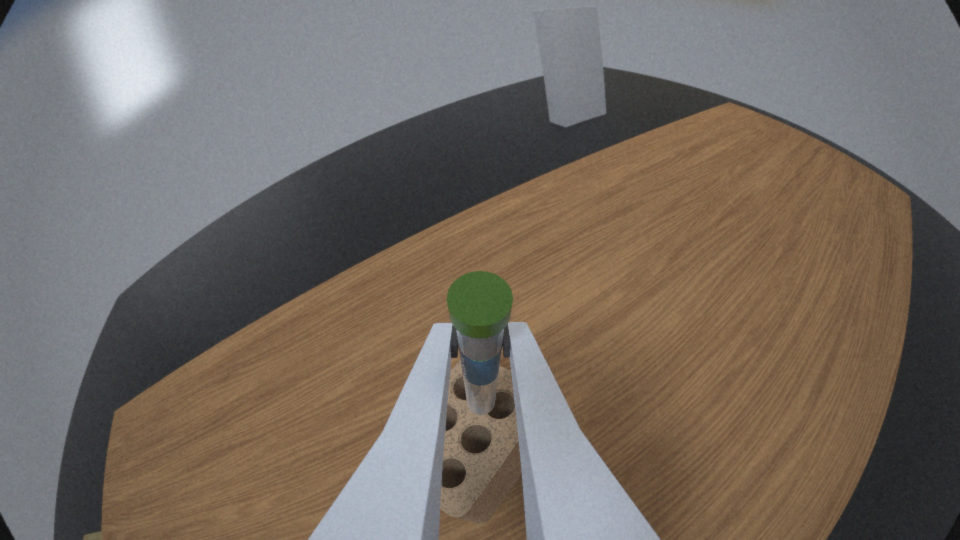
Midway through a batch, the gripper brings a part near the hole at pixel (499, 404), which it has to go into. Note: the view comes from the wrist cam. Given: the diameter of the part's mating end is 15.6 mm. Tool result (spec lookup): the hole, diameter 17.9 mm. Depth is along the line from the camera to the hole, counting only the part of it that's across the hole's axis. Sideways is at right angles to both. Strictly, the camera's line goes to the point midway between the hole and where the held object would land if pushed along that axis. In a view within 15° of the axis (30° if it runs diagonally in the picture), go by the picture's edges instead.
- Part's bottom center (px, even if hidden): (481, 402)
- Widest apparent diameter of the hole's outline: 30 px
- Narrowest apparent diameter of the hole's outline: 27 px
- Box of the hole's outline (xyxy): [484, 391, 514, 418]
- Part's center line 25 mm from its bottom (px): (480, 388)
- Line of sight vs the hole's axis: 24.9°
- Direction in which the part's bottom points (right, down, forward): [0.01, 0.62, 0.78]
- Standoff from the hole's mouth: 10.4 mm
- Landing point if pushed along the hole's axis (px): (484, 409)
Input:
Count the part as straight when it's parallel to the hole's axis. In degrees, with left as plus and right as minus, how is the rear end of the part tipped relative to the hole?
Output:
-7.6°
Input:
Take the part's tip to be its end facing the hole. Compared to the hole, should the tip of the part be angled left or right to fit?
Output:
Right.
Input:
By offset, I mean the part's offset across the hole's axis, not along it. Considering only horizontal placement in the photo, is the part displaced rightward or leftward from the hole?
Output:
It's displaced leftward.
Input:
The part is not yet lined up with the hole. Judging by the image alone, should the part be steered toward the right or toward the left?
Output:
Toward the right
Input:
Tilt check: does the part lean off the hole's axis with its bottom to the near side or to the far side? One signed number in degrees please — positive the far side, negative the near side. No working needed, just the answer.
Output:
12.1
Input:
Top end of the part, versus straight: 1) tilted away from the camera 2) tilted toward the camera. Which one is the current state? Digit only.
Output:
2
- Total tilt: 14.2°
